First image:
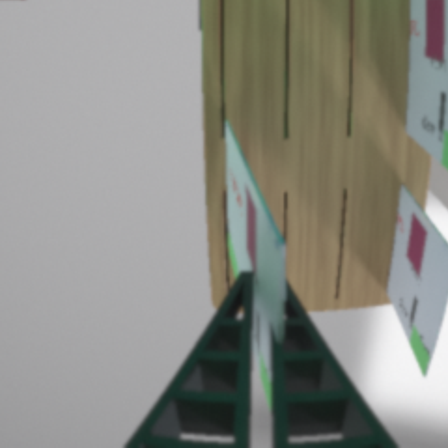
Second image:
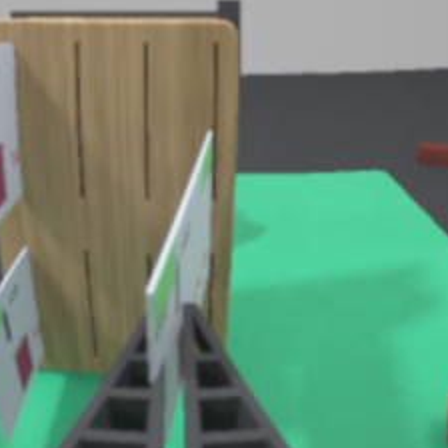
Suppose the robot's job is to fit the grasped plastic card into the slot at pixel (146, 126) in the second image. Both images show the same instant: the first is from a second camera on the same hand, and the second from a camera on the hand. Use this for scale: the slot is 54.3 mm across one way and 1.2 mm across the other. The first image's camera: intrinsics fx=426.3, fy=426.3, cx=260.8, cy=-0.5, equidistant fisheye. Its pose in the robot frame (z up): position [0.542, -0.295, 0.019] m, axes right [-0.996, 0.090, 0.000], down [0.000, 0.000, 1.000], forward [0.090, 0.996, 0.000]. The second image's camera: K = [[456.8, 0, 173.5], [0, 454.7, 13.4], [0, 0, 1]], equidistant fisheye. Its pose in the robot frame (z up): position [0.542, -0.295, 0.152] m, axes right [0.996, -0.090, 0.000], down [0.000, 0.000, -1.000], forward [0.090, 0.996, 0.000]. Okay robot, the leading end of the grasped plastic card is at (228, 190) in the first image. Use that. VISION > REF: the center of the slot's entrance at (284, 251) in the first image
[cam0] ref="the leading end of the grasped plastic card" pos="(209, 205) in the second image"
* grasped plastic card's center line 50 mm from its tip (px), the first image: (249, 263)
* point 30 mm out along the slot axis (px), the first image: (288, 298)
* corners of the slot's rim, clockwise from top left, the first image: (284, 194), (287, 194), (284, 300), (281, 300)
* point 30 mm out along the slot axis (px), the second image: (139, 153)
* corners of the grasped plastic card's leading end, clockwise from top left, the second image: (209, 135), (212, 135), (208, 267), (206, 267)
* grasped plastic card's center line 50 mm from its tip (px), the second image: (186, 292)
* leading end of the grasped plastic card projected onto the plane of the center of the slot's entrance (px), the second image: (209, 204)
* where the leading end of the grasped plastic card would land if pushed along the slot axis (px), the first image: (228, 189)

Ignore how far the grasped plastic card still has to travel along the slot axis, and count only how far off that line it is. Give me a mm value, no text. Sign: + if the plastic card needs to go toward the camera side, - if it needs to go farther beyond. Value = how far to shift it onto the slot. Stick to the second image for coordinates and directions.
28.6

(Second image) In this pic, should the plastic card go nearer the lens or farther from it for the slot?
Nearer

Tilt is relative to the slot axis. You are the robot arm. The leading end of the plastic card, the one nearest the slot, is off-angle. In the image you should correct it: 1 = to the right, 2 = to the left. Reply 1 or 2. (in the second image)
2

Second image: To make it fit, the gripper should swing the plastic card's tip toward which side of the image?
Left

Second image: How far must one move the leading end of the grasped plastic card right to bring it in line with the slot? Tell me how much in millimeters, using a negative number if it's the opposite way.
-20.0

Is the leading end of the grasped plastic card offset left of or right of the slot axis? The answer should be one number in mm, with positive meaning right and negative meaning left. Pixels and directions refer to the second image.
20.0

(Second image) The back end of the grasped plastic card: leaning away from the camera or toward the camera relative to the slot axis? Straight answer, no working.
away

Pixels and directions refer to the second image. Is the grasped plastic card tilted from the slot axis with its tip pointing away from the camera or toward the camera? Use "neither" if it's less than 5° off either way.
neither

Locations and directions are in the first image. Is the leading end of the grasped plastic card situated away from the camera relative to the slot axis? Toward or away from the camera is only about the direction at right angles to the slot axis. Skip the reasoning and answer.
no

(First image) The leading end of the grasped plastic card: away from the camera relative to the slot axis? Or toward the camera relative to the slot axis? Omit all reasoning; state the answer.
toward
